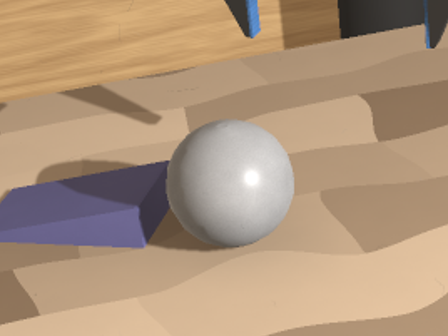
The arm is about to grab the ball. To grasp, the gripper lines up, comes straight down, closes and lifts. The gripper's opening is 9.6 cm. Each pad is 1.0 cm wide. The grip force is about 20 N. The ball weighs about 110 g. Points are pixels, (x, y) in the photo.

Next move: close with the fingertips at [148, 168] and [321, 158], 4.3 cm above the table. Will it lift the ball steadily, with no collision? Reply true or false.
true
